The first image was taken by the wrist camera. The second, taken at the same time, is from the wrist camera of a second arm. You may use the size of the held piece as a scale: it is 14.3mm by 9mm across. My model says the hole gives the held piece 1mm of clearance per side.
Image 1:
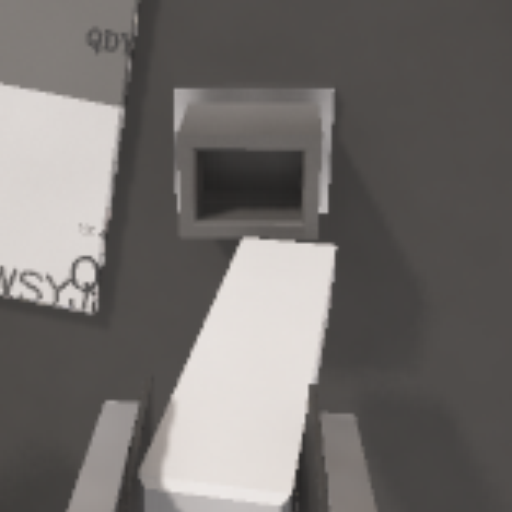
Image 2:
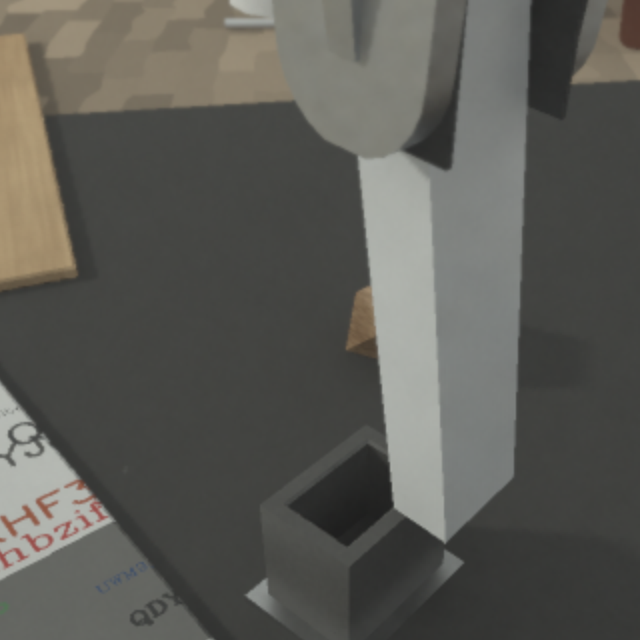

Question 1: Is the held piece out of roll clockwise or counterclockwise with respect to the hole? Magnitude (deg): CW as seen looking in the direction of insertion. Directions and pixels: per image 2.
clockwise, 3°
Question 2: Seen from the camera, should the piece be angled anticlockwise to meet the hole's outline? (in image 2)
Yes
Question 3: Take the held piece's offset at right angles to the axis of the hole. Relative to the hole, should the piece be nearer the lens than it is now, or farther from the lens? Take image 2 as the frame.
Farther
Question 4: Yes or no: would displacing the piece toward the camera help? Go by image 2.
No
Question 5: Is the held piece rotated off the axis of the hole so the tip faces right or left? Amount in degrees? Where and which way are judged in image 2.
right, 5°
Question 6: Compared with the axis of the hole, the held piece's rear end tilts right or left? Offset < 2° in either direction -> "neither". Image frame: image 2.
left
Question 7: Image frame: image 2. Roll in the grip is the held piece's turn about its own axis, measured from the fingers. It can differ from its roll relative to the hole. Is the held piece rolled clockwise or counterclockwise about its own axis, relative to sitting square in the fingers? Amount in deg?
0°
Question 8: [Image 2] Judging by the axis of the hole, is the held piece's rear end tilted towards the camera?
yes
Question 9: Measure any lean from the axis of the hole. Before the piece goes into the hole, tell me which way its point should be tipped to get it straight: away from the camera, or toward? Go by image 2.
Toward
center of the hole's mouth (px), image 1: (248, 187)
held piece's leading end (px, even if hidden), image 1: (287, 267)
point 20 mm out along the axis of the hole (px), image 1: (244, 233)
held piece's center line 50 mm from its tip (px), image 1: (242, 419)
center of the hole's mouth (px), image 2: (358, 490)
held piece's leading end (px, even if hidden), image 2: (454, 496)
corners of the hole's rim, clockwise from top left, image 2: (287, 503), (367, 441), (426, 477), (347, 544)
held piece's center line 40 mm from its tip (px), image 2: (447, 253)
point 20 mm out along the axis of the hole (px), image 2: (358, 379)
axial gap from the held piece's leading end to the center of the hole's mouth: 2.2 mm
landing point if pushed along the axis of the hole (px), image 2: (453, 507)
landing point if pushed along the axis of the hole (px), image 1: (287, 262)
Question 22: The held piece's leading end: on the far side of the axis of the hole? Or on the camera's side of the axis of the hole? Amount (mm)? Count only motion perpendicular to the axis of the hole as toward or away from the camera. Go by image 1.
far side, 11.8 mm
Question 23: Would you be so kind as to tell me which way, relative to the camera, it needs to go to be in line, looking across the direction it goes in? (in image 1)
Toward the camera
